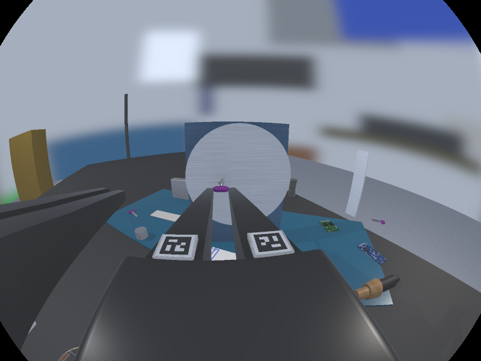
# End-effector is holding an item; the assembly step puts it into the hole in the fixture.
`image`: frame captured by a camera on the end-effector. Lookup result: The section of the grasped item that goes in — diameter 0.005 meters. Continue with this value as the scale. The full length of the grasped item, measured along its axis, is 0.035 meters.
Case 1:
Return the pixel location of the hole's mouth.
[220, 183]

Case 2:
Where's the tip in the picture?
[222, 180]

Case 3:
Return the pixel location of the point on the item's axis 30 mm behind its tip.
[220, 189]

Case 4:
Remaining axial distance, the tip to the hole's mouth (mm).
Hard to tell from this far: roughly 0 to 12 mm. A closer look would settle it.

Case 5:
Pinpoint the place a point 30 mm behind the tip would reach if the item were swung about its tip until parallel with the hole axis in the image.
[223, 188]

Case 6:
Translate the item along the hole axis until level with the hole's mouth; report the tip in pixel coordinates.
[222, 179]

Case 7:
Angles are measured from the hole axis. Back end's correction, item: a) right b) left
a

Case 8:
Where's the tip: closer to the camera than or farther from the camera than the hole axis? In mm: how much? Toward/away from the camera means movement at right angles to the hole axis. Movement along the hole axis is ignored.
closer, 5 mm

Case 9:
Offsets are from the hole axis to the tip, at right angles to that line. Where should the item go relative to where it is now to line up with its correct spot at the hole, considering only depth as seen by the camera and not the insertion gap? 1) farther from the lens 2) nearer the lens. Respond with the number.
1
